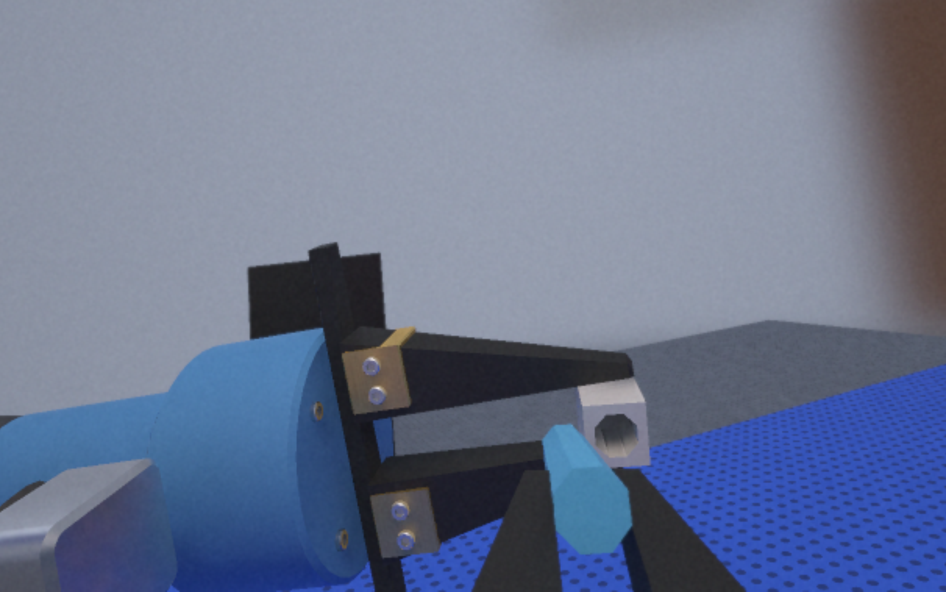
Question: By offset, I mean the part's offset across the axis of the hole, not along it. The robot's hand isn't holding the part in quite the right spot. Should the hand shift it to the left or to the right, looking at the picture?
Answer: It should shift it to the right.
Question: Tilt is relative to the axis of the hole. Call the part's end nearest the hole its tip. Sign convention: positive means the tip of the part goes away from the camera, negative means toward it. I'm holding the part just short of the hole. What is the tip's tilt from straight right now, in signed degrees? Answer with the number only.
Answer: 20
